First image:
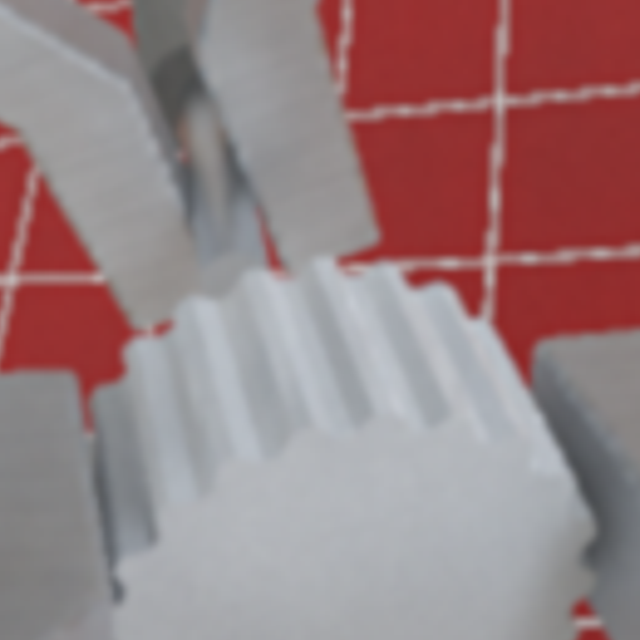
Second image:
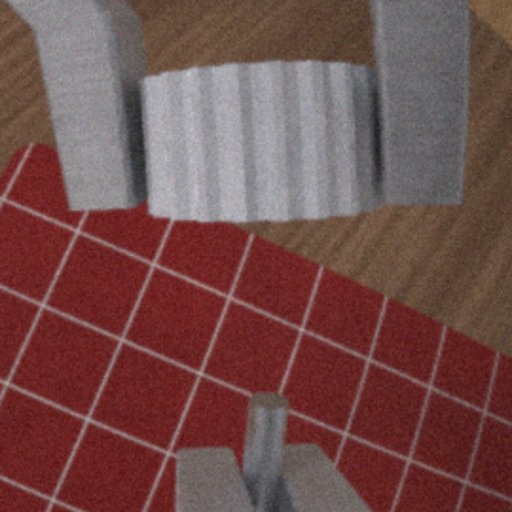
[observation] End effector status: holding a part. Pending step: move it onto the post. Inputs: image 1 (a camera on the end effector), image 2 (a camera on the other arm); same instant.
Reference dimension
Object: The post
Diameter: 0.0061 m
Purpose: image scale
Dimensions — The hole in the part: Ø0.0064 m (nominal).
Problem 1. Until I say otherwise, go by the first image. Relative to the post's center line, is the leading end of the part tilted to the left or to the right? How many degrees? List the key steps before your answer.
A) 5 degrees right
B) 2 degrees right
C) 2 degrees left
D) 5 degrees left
Leading end at [299, 453]
10 mm back along its center line: [328, 544]
If it were straight, that would be at [316, 544]
The difference has a component of 12.3 px to the right
At about 15.57 px/mm, that's 12.3 / 15.57 = 0.8 mm
Its rear end leans asin(0.8 / 10) = 5° that way, so its leading end points to the left
So: D
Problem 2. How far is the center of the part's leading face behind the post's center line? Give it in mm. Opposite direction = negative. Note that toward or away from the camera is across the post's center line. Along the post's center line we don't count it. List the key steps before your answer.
The first image: leading end at [299, 453], post at [236, 283]
The second image: leading end at [265, 206], post at [269, 400]
Let g be the gap along the axis, d the offset away from the first image's camera, and s the offset to the right in the first image
s ≈ 2.5 mm
In the first image it looks 12.6 mm out along the axis: 0.52 g + 0.86 d - 0.01 s = 12.6
In the second image it looks 25.5 mm out along the axis: 0.91 g + 0.41 d - 0.03 s = 25.5
Solving: g = 29.5 mm, d = -3.2 mm
So: -3.2
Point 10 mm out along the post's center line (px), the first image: [246, 346]
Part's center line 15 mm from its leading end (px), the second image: [259, 94]
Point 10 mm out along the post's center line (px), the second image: [274, 337]
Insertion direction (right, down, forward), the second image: [0.00, 0.97, 0.24]
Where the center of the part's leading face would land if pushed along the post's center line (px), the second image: [252, 408]
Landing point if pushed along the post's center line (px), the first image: [259, 246]
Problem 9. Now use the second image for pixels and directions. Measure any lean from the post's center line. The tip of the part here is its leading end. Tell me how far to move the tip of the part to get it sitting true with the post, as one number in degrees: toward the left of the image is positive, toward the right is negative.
5°
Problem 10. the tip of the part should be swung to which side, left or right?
left
